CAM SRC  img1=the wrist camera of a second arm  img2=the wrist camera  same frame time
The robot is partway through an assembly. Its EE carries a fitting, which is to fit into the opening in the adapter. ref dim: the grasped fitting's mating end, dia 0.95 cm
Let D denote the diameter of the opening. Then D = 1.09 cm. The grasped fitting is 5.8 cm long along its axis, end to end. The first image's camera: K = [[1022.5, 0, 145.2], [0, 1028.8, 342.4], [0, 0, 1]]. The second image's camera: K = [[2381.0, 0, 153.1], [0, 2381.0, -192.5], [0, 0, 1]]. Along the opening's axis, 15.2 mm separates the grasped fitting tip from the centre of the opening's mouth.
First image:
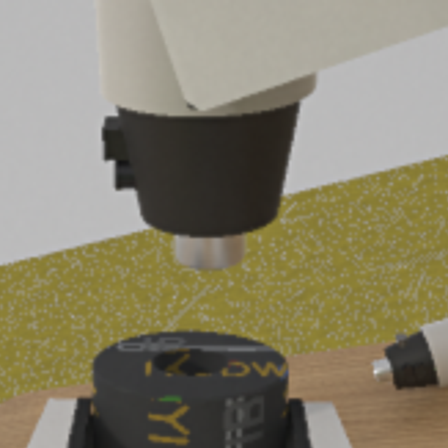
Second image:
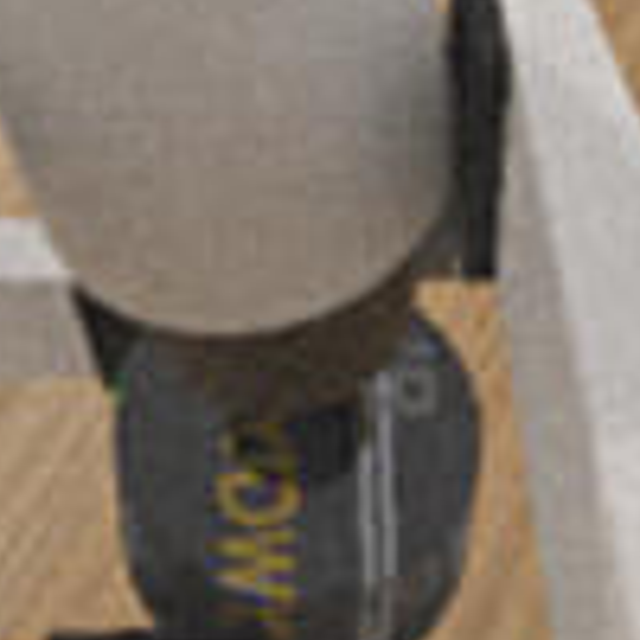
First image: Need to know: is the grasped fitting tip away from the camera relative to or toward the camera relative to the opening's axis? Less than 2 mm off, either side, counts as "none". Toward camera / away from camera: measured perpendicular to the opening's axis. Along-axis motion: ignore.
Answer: none
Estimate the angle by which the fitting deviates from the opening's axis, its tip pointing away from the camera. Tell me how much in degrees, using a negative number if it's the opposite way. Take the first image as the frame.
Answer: 9
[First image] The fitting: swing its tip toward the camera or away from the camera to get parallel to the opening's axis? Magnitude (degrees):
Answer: Toward, 9 degrees
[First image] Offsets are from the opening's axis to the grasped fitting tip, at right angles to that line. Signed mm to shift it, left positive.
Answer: 2.5 mm
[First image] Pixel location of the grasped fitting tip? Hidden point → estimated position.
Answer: x=209, y=256
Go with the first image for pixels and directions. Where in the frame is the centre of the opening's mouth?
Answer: x=190, y=361
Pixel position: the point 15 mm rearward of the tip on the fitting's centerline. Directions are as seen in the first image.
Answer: x=208, y=147
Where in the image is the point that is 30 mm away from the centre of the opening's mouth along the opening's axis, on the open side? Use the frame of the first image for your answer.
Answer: x=192, y=144
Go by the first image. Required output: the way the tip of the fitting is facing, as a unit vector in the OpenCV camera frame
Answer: [0.04, 0.88, 0.48]
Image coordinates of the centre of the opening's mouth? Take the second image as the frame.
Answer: x=297, y=421
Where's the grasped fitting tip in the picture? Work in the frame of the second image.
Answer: x=297, y=345
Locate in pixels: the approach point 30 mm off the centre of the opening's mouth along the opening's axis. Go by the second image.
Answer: x=304, y=193
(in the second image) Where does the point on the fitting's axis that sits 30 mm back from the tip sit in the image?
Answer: x=222, y=75
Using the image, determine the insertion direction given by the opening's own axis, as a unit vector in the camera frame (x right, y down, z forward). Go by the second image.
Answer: [0.03, 0.68, 0.73]
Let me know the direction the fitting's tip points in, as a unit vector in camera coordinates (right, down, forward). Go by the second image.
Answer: [0.19, 0.69, 0.69]
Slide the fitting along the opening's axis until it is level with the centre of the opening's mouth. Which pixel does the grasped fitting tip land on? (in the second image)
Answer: x=293, y=452
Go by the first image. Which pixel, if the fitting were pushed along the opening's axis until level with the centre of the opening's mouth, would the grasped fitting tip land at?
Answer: x=208, y=362
